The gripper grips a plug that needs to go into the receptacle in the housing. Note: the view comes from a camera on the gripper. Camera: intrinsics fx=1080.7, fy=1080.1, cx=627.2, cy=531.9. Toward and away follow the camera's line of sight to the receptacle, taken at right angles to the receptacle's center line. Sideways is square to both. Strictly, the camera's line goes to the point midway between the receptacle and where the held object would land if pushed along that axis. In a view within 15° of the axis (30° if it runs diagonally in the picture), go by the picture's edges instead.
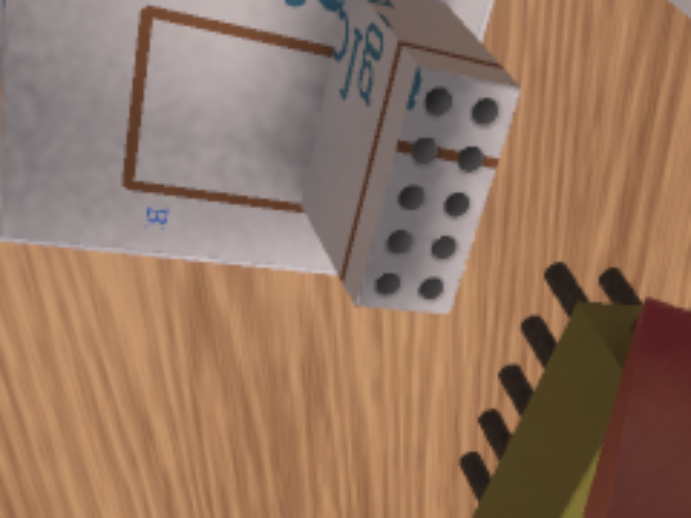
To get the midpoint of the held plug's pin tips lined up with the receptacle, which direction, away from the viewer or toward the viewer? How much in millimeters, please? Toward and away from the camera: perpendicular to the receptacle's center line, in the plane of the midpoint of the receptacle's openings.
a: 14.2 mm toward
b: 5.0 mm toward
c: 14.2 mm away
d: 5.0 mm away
d

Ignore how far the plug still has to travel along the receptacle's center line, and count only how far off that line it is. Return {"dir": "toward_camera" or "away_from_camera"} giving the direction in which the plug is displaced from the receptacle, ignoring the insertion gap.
{"dir": "toward_camera"}

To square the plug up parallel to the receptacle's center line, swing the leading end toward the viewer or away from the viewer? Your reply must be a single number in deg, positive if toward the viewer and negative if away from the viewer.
-6

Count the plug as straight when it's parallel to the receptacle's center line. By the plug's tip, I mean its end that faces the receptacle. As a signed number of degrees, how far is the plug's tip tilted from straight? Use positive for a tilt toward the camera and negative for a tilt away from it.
+6°

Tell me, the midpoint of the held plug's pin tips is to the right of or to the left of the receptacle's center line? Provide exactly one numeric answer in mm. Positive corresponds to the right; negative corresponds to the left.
-1.9

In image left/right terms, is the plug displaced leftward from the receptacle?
Yes
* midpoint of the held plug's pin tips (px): (535, 373)
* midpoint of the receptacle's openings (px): (435, 202)
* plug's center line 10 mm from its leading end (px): (567, 426)
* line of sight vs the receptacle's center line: 35°
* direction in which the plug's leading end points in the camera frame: [-0.44, -0.75, 0.49]

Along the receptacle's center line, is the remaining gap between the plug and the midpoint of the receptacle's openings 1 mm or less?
no
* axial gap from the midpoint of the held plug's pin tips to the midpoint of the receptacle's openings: 50.3 mm
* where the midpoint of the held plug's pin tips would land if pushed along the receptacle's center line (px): (410, 186)
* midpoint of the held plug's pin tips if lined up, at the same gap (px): (562, 387)
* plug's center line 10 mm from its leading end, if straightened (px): (567, 420)
